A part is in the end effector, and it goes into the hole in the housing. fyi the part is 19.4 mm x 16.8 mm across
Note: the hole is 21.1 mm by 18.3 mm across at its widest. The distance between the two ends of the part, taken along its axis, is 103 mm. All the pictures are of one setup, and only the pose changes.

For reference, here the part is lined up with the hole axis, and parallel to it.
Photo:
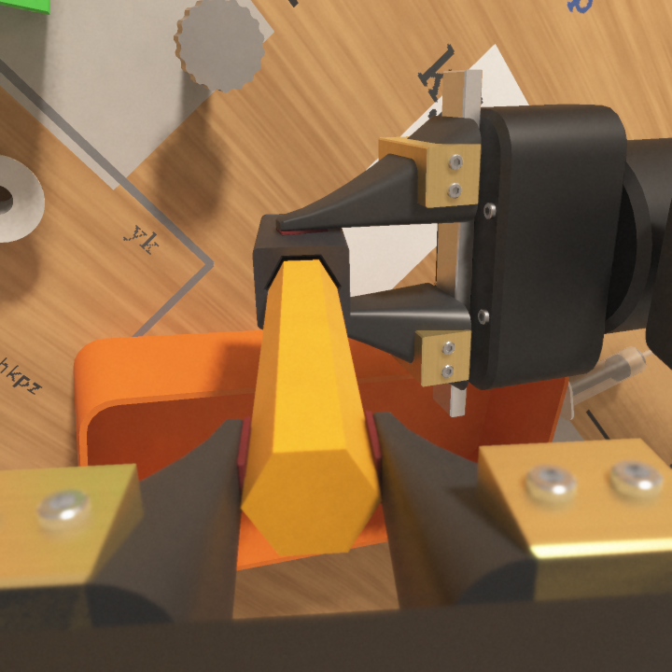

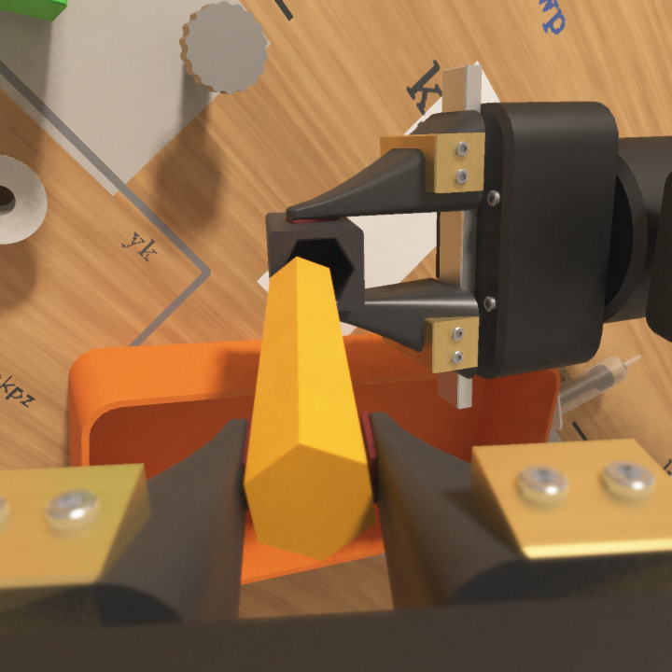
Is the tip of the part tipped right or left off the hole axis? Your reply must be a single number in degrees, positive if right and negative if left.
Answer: +3.4
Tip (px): (302, 289)

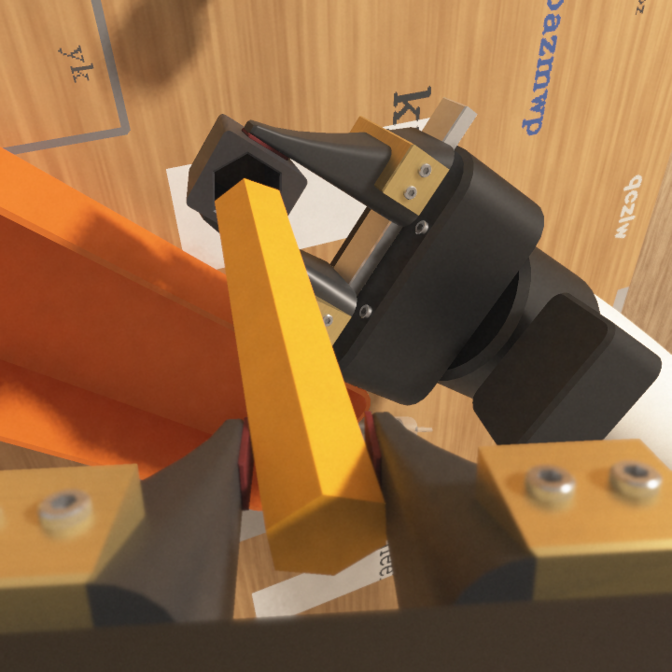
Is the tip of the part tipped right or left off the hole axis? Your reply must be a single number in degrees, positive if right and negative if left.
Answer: -1.8
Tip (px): (250, 212)

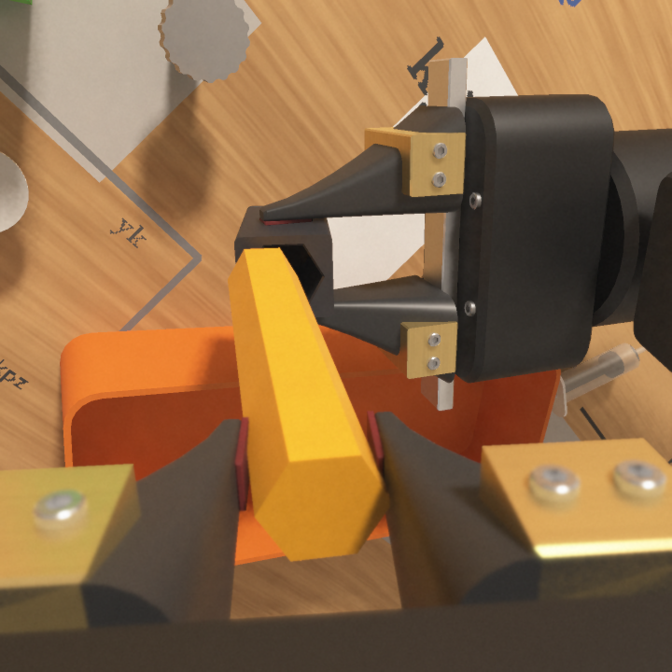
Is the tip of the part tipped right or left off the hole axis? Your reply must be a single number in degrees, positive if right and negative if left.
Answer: -7.5
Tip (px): (262, 277)

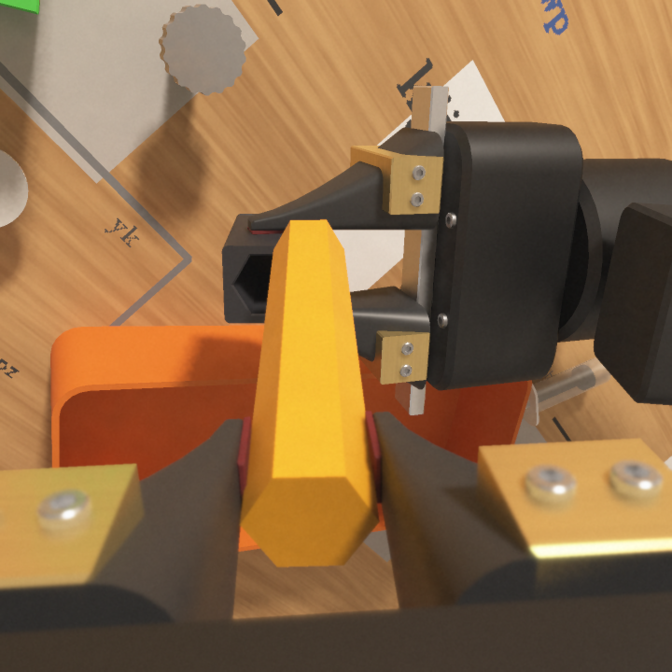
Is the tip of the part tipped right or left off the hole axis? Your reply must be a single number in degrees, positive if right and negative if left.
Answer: +1.2
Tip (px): (308, 249)

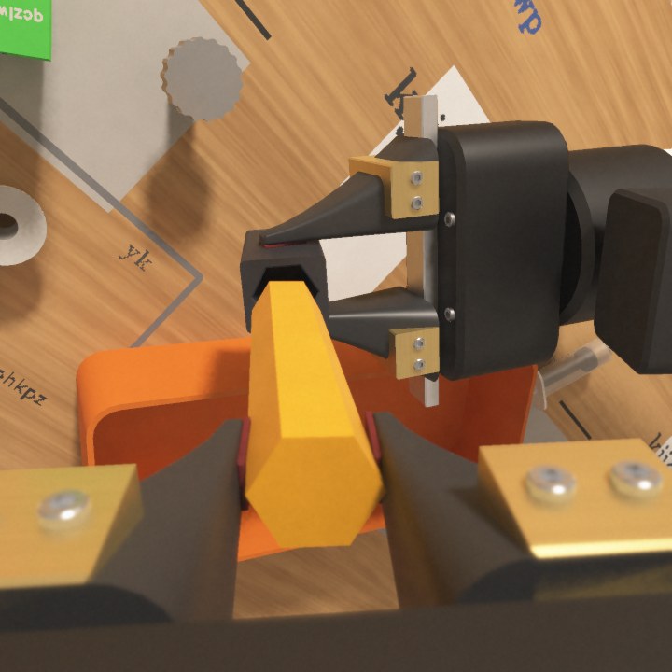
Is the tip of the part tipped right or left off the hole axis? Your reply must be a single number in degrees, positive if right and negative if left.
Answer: -1.4
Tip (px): (286, 310)

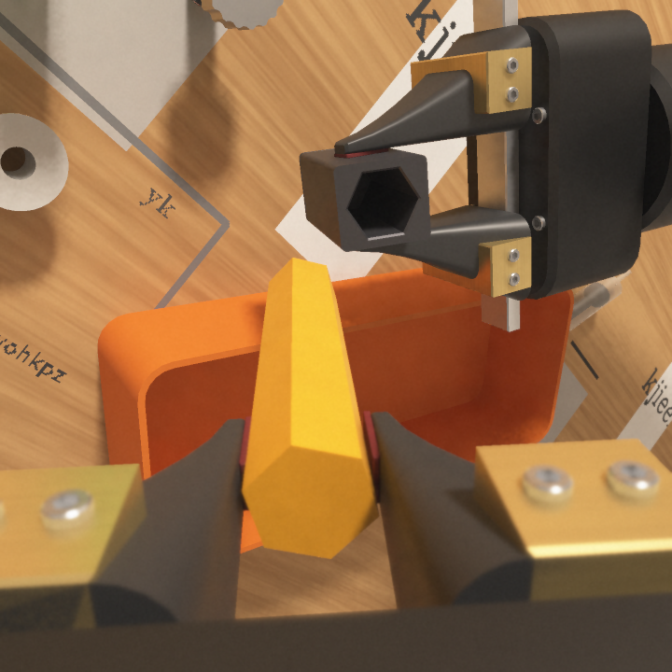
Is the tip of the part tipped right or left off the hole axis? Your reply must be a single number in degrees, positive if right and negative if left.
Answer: +10.2
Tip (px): (302, 289)

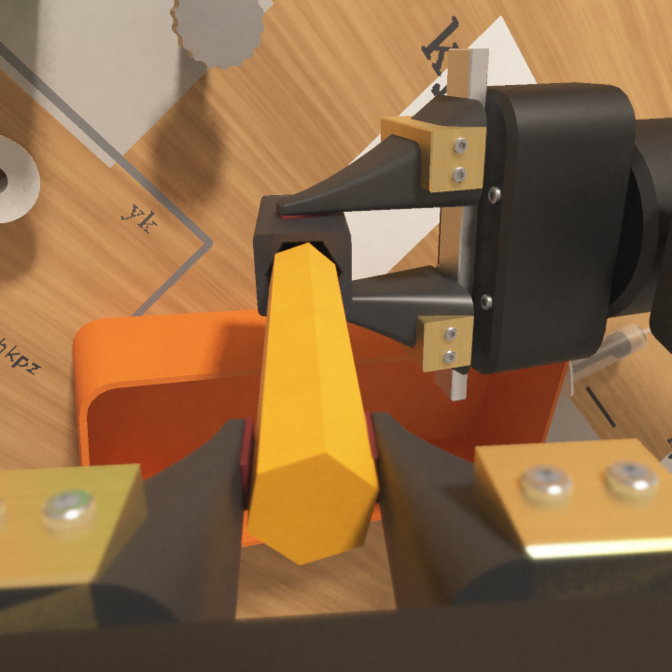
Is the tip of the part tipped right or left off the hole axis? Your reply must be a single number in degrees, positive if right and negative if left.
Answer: 0.0
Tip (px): (302, 275)
